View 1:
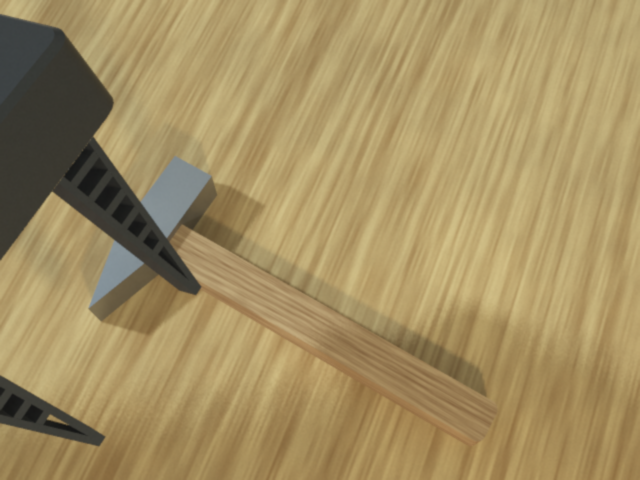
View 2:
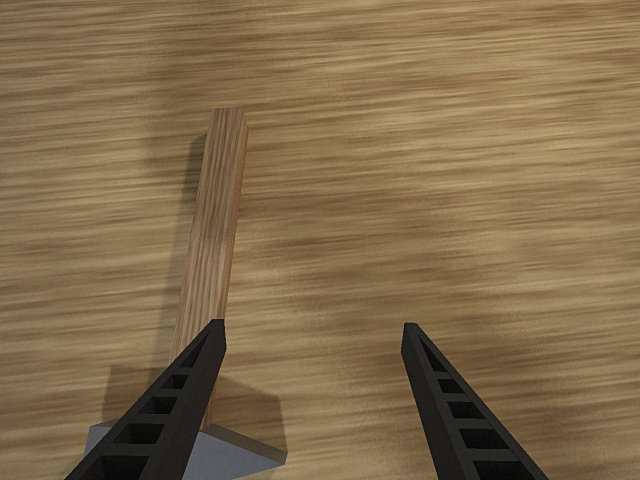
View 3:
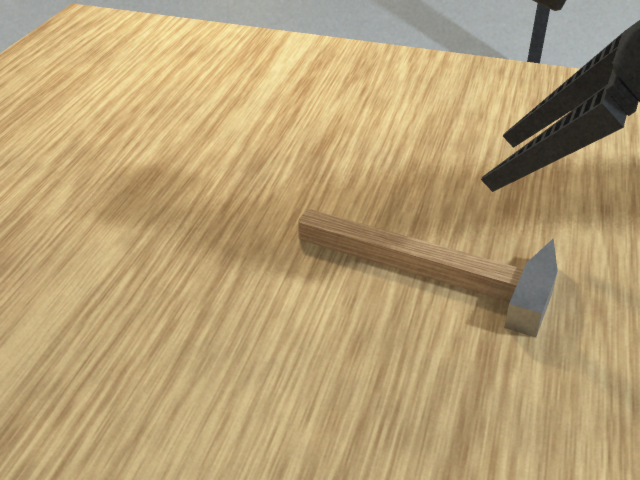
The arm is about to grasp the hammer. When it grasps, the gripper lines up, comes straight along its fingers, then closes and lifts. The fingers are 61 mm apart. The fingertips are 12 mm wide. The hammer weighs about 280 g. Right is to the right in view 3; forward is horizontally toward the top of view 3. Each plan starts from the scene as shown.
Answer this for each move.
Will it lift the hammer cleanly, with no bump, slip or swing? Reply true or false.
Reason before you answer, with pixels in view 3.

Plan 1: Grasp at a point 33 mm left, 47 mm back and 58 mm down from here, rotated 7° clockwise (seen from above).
Open fingertips: [434, 289] and [467, 243]
Their height above the table: 9 mm
Way in: clear.
The fingers overlap it by 15 mm from their tips.
Width at the pads: 20 mm
Once gripped, the pads press on it head-on.
Weight: about 280 g
Center of mass: [518, 285]
The pads can hold that.
Answer: true

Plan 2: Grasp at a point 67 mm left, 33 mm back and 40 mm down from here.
Open fingertips: [392, 256] and [419, 210]
Their height above the table: 28 mm
Way in: clear.
Between the pads: nothing. They close 10 mm short of it.
Answer: false

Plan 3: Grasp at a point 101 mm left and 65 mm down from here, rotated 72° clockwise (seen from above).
Open fingertips: [316, 230] and [395, 235]
Their height above the table: 2 mm
Way in: a finger hits the hammer at [399, 236].
Answer: false

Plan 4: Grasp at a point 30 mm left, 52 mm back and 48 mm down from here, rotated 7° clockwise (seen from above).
Open fingertips: [442, 281] and [475, 235]
Their height above the table: 20 mm
Way in: clear.
The fingers overlap it by 1 mm from their tips.
They meet a corner or a slope.
That's too steep for friction to hold.
Answer: false

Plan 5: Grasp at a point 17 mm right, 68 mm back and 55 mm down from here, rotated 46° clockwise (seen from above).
Open fingertips: [490, 291] and [566, 272]
Their height above the table: 12 mm
Way in: clear.
The fingers overlap it by 18 mm from their tips.
They meet a corner or a slope.
That's too steep for friction to hold.
Answer: false

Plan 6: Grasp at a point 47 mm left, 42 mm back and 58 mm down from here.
Open fingertips: [419, 285] and [444, 236]
Their height above the table: 9 mm
Way in: clear.
The fingers overlap it by 14 mm from their tips.
Width at the pads: 19 mm
Once gripped, the pads press on it head-on.
Weight: about 280 g
Center of mass: [518, 285]
The pads can hold that.
Answer: true
